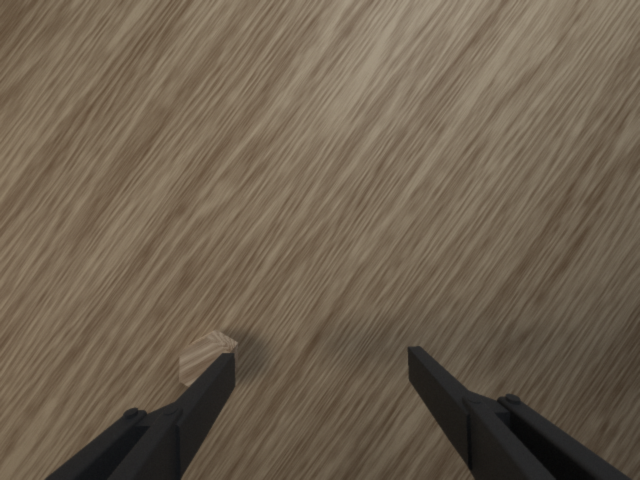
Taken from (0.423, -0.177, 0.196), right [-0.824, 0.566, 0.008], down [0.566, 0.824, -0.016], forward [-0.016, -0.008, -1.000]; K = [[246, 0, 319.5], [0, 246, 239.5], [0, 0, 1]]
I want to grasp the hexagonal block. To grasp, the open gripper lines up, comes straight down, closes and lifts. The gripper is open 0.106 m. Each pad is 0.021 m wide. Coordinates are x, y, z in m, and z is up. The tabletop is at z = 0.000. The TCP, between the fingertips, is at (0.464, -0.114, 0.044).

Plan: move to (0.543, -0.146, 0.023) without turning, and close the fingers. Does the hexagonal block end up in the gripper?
No

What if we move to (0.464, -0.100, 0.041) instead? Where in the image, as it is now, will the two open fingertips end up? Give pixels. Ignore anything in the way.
(249, 386) and (419, 380)

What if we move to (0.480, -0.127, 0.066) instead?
(182, 388) and (384, 380)

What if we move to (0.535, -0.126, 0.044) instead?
(126, 420) and (301, 413)
